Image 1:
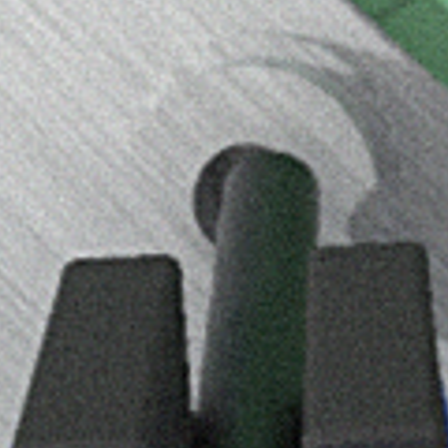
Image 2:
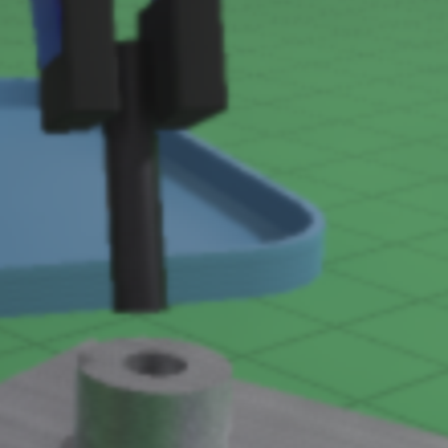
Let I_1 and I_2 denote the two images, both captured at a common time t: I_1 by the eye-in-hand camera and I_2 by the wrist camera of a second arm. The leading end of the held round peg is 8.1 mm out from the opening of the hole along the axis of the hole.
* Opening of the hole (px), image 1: [246, 200]
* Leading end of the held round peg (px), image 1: [271, 195]
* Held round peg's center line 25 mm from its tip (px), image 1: [256, 406]
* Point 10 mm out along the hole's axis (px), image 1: [235, 219]
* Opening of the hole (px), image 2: [154, 364]
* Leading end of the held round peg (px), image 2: [140, 312]
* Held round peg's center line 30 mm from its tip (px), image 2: [127, 95]
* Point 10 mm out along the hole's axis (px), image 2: [157, 295]
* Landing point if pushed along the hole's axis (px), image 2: [137, 368]
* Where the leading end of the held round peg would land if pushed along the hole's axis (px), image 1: [278, 180]

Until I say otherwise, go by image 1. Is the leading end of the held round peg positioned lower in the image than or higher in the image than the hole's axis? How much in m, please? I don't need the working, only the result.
Higher, 0.0015 m

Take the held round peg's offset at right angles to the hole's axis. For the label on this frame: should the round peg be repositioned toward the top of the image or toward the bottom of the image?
Bottom

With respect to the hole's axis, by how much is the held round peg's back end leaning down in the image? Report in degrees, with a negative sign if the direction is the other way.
21.7

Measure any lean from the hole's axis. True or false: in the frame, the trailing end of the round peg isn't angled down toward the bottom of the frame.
False

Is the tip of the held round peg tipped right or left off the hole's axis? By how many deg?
Left, 1.7°

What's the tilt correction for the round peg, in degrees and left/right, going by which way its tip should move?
1.7° right
